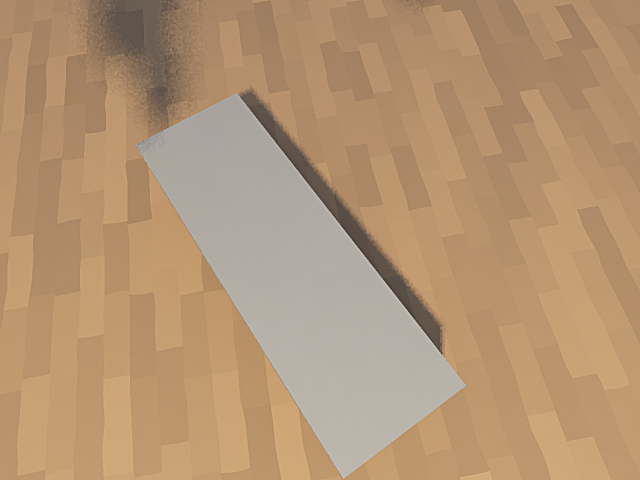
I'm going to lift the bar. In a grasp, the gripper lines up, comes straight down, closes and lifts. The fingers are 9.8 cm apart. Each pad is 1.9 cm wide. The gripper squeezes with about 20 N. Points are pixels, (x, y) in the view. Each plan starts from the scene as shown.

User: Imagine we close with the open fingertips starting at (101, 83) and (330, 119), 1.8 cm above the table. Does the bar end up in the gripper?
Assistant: No

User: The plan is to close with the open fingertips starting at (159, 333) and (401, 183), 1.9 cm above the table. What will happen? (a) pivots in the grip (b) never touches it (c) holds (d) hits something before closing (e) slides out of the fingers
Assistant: c

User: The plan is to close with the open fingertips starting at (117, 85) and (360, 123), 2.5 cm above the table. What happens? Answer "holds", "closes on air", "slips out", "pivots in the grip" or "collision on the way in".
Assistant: slips out
